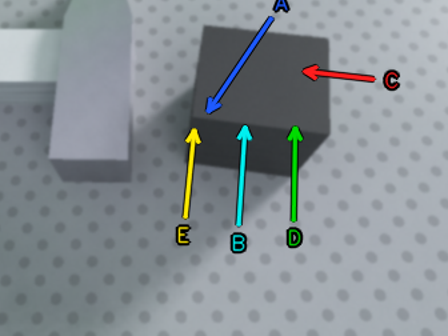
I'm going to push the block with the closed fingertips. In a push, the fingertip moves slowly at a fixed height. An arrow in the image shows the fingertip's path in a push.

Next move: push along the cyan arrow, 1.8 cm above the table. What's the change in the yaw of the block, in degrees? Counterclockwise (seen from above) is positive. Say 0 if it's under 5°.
0
